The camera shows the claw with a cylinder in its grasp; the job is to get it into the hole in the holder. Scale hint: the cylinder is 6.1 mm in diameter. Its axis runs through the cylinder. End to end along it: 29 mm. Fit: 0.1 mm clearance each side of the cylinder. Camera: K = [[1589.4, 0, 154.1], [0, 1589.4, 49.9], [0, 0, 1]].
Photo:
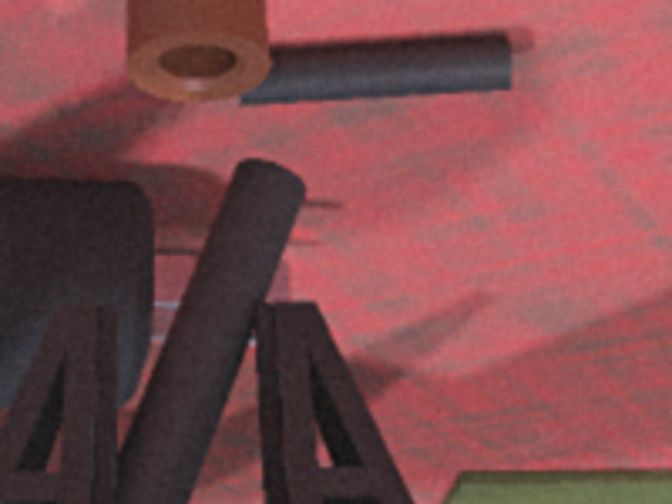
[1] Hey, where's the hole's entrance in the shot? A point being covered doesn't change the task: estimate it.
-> (198, 68)
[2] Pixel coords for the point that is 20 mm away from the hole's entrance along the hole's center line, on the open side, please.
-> (204, 300)
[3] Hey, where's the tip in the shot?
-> (270, 179)
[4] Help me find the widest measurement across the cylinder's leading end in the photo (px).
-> 76
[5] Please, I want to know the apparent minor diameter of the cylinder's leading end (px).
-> 35
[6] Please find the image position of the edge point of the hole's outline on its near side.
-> (196, 48)
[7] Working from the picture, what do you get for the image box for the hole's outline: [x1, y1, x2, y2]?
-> [159, 48, 236, 86]
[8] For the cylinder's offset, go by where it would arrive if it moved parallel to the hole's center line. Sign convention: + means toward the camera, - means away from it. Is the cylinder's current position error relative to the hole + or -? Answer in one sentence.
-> The error is -.
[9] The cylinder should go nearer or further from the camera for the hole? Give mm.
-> Nearer, 2.7 mm.
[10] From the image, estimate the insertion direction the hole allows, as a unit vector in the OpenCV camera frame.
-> [-0.01, -0.87, 0.50]
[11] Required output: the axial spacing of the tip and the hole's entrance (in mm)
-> 8.9
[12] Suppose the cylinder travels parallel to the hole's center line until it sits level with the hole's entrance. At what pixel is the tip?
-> (265, 81)
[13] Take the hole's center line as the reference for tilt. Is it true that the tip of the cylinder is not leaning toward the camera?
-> Yes
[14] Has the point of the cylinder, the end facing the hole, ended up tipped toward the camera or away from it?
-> Away from it
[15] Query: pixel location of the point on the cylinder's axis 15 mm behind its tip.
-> (205, 345)
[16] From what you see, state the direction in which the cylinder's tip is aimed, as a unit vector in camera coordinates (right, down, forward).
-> [0.36, -0.79, 0.50]
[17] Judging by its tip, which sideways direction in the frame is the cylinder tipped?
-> Right
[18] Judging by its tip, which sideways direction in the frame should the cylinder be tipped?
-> Left
